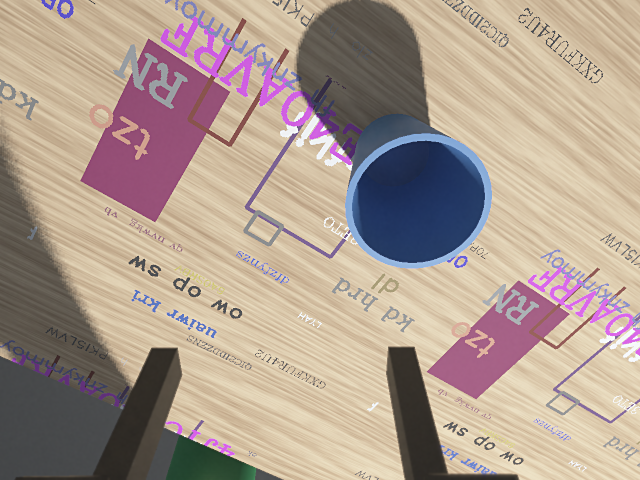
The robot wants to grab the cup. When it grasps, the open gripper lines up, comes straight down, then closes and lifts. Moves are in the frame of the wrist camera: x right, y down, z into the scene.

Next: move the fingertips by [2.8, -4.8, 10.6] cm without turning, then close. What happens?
The fingers miss it, and close on air.

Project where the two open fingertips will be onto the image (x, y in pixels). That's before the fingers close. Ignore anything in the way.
[300, 209] and [416, 209]

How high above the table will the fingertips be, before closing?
9.9 cm

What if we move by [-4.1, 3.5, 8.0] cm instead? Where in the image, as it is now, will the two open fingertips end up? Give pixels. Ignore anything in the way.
[137, 396] and [266, 396]
